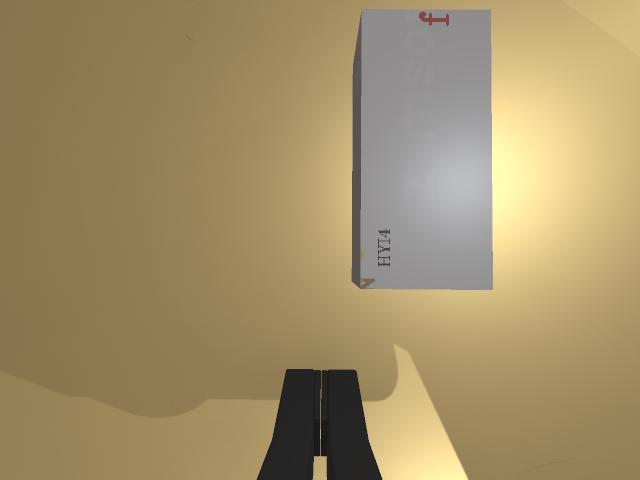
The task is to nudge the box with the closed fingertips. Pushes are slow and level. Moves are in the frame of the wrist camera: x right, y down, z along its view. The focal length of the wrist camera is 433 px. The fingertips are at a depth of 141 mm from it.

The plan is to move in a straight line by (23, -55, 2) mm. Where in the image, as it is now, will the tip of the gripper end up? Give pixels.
(389, 221)

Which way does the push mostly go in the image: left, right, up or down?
up

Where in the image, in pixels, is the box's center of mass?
(412, 161)

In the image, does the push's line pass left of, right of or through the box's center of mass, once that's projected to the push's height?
Through it

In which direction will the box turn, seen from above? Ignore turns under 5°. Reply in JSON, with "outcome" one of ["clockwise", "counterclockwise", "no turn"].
{"outcome": "no turn"}

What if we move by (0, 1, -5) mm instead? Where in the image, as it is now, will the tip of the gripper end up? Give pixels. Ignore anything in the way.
(321, 400)
